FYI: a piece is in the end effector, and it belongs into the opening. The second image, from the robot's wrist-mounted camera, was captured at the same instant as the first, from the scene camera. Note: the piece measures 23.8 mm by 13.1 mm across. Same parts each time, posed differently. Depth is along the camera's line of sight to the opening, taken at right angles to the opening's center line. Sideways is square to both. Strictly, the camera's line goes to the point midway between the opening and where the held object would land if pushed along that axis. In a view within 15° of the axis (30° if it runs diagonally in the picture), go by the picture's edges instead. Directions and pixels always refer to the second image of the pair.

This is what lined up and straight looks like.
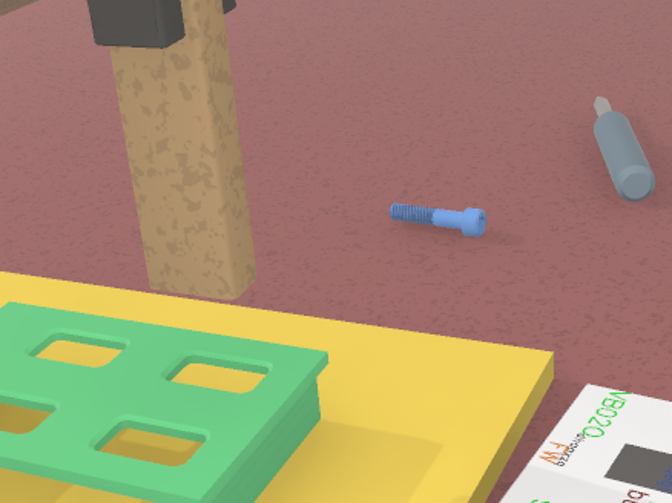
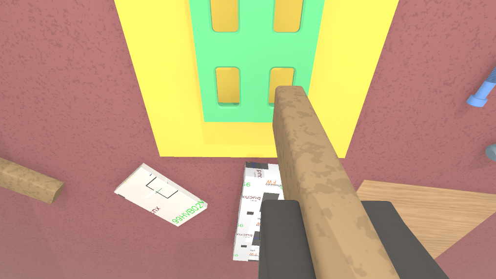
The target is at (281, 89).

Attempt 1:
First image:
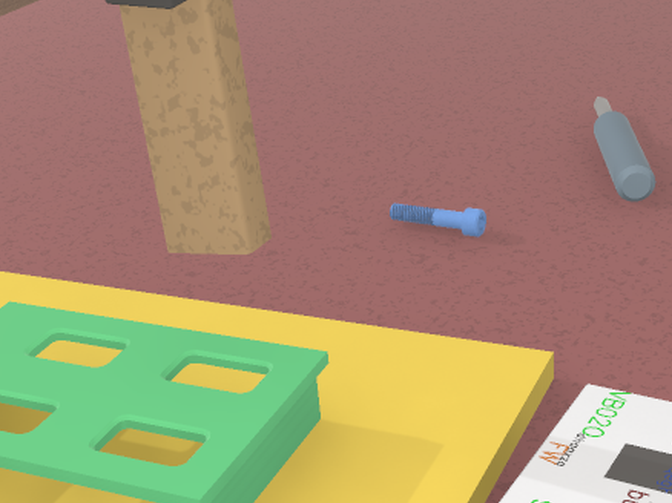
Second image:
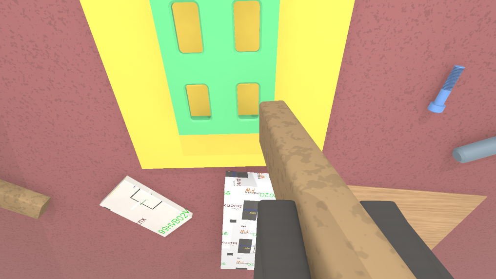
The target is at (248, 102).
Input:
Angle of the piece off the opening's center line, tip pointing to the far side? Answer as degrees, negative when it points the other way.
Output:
5

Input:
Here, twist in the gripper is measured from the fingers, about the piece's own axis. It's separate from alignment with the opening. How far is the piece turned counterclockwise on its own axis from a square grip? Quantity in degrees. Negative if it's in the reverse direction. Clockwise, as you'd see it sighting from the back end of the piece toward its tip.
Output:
2

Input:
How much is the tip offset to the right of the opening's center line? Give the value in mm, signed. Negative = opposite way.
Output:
11.5
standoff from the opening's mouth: 29.1 mm
